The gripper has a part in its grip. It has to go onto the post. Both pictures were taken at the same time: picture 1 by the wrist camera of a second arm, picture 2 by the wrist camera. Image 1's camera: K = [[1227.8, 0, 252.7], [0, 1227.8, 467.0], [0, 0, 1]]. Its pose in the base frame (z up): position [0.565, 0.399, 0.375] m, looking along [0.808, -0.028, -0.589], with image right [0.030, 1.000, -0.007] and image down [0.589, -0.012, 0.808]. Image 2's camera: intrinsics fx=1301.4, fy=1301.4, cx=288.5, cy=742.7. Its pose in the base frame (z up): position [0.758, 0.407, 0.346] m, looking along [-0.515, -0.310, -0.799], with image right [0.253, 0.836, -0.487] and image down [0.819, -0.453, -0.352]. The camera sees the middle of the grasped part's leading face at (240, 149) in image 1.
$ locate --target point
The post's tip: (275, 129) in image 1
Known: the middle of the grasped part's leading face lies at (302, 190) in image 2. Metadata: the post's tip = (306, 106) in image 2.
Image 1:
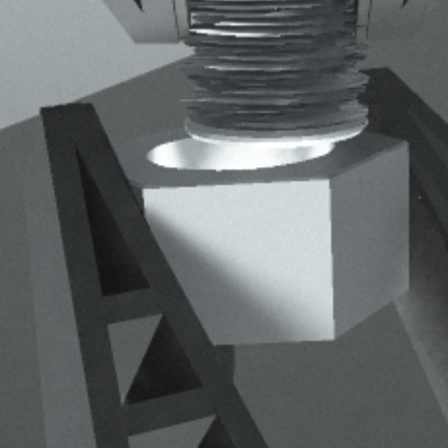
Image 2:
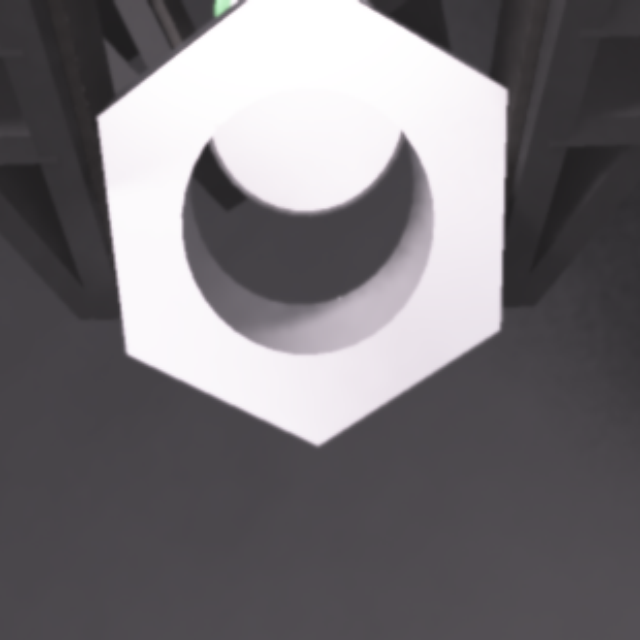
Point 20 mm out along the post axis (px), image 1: (278, 310)
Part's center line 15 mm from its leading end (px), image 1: (248, 280)
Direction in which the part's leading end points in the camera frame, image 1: [-0.06, -0.90, -0.43]
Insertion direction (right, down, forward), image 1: [-0.02, -0.90, -0.44]
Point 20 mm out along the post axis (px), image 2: (307, 145)
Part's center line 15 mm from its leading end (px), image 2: (307, 223)
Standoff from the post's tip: 3 mm
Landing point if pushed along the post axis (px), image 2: (302, 184)
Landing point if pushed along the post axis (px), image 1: (239, 121)

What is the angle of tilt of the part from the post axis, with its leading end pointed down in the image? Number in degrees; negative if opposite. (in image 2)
1

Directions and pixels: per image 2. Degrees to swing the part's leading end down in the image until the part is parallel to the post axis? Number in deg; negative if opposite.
-1

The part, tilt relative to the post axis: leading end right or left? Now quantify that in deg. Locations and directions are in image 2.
Left, 1°

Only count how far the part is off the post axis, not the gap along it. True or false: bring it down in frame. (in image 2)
False

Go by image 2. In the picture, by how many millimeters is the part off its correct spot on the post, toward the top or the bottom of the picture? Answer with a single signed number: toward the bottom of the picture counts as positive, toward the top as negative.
+7 mm

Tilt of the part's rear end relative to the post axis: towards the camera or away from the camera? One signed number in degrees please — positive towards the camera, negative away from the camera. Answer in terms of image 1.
0
